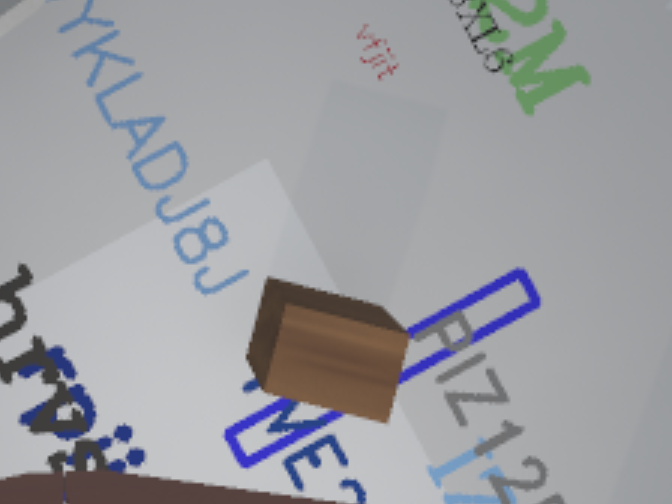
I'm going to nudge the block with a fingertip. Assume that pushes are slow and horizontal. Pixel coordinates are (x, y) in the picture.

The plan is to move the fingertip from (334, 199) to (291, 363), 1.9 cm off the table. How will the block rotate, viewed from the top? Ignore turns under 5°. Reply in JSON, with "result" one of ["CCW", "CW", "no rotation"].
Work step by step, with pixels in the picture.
In the picture, it goes mostly down.
The center of mass is at (324, 347). Projected to the push's height, it's at (329, 354).
The push's line passes left of the center of mass.
Pushing down, left of the center of mass, turns it counterclockwise.
Answer: {"result": "CCW"}
